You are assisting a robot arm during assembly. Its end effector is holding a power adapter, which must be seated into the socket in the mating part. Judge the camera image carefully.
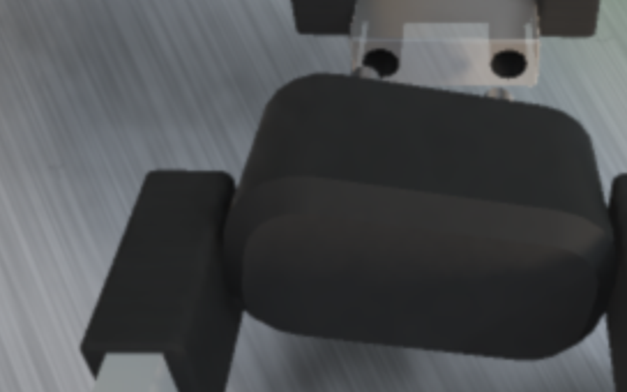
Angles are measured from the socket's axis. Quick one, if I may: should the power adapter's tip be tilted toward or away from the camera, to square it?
Toward

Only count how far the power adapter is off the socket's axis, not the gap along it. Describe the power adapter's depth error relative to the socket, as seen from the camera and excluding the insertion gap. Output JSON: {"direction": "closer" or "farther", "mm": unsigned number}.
{"direction": "closer", "mm": 1.4}

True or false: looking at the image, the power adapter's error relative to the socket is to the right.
False

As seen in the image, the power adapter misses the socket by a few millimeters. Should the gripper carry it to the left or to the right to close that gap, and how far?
To the right, 1.8 mm

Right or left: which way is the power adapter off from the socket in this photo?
It's off to the left.

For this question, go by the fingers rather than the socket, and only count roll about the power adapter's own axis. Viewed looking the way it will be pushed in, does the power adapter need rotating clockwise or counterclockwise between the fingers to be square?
counterclockwise

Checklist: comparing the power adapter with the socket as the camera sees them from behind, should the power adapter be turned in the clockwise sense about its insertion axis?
No
